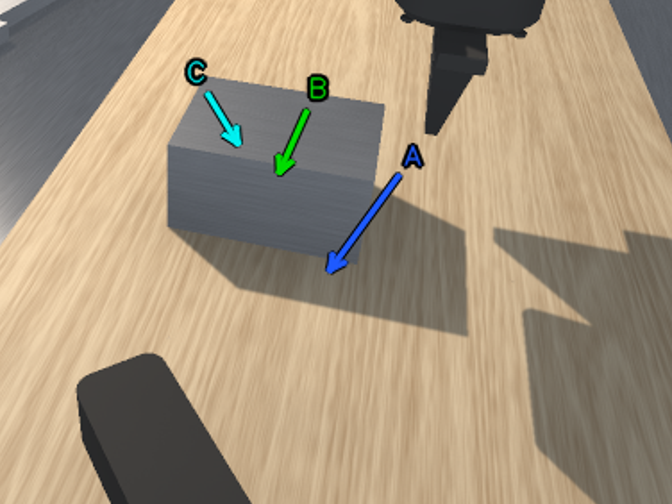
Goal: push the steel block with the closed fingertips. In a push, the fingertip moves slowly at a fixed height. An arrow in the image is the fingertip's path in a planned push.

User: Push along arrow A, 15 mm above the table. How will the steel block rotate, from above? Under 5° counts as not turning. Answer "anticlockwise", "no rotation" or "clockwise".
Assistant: clockwise
